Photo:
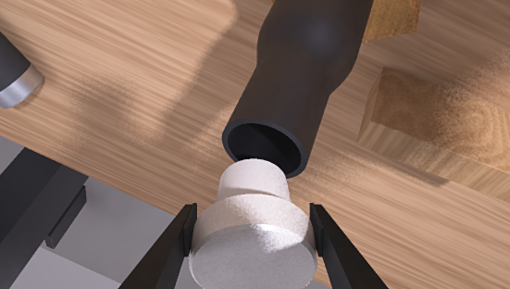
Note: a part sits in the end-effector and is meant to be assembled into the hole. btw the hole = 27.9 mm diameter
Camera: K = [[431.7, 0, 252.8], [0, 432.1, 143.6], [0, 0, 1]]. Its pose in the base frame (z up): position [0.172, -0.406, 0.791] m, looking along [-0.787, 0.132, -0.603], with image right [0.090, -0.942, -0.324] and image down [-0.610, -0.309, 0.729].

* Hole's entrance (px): (263, 150)
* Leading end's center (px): (253, 184)
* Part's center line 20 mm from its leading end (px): (253, 227)
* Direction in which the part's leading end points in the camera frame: [0.00, -0.62, 0.79]
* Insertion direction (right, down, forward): [0.32, -0.73, 0.60]
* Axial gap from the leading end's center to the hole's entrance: 9.8 mm
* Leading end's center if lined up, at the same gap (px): (254, 171)
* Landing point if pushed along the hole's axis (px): (261, 163)

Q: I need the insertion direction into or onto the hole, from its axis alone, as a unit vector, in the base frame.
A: [0.00, 0.00, -1.00]

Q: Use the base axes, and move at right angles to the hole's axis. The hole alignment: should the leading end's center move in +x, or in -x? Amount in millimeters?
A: +x, 8.0 mm

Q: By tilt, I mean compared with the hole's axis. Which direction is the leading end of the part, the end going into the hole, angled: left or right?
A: left

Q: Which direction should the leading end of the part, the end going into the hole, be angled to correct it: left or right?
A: right

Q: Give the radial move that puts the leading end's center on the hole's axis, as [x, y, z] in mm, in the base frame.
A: [8.0, 0.2, 0.0]

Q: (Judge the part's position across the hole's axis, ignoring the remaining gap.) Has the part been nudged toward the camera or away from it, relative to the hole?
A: Away from it

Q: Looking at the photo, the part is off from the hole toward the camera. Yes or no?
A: No

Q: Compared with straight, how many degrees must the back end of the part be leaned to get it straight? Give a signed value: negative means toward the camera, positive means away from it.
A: +17°

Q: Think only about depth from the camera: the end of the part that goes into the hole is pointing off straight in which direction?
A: Away from the camera
